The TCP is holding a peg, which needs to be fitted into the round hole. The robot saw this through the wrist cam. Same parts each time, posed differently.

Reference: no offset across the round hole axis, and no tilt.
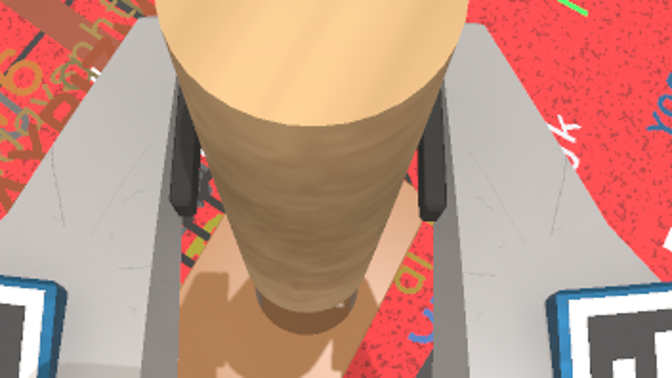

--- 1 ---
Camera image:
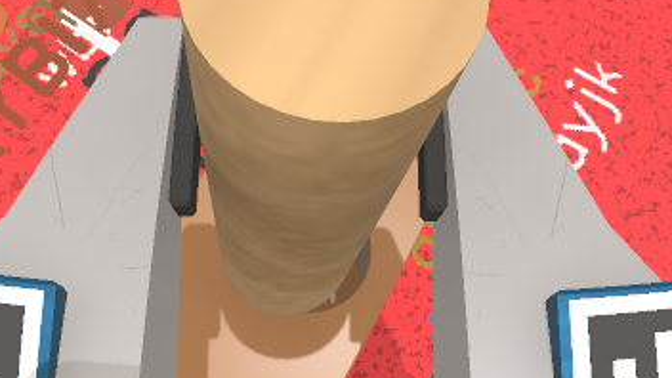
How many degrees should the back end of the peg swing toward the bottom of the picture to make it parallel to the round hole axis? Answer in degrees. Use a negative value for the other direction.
1
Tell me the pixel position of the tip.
[285, 254]
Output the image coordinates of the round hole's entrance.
[308, 250]

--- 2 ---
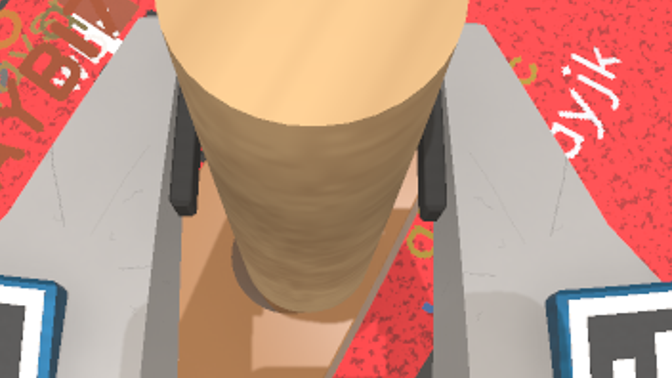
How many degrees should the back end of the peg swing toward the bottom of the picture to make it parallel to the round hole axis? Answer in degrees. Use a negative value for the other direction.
5
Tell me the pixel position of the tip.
[307, 251]
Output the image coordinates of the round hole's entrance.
[290, 255]

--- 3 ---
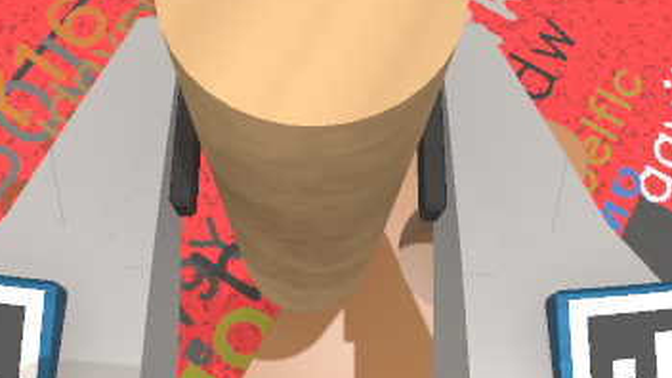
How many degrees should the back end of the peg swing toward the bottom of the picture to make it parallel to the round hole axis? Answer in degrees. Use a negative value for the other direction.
0
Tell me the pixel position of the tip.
[307, 251]
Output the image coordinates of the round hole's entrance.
[460, 252]

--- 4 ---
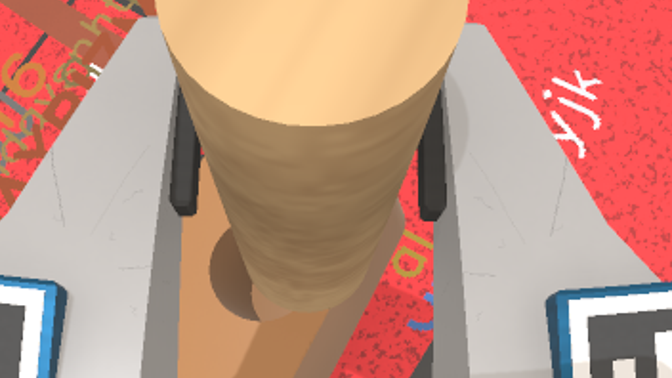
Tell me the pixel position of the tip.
[307, 251]
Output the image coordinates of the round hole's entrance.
[261, 267]

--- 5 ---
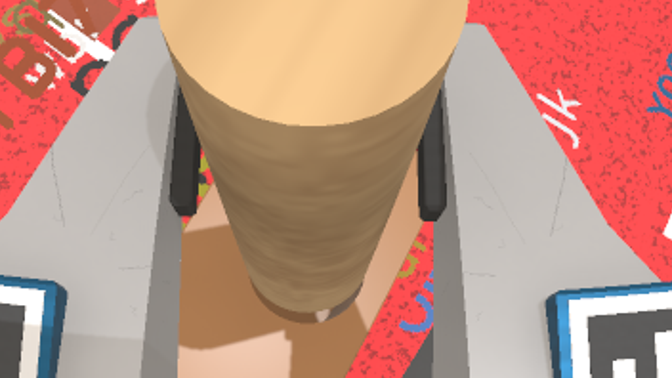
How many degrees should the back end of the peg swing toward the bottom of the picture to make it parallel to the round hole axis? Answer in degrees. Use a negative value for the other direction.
2
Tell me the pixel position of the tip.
[307, 251]
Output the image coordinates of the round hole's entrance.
[307, 265]

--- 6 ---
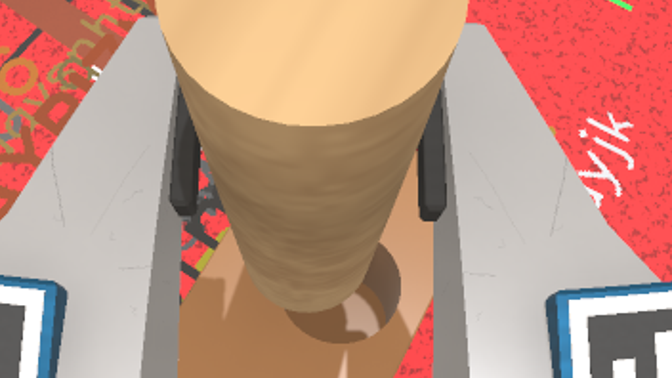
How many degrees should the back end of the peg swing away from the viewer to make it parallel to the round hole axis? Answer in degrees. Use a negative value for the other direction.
6
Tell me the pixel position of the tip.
[307, 251]
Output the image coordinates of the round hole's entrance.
[340, 285]

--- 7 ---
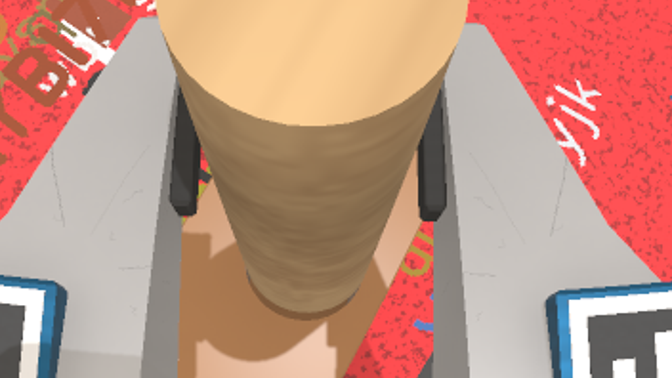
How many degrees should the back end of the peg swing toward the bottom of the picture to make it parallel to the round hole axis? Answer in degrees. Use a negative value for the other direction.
1
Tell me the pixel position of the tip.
[307, 251]
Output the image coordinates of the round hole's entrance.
[305, 262]
